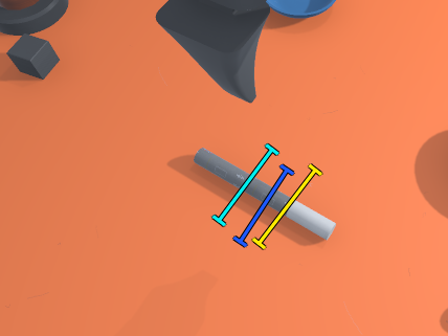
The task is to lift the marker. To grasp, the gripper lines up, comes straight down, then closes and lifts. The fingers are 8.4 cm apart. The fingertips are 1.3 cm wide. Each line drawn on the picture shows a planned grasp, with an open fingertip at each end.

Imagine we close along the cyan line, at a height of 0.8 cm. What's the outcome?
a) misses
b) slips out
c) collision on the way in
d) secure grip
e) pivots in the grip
d
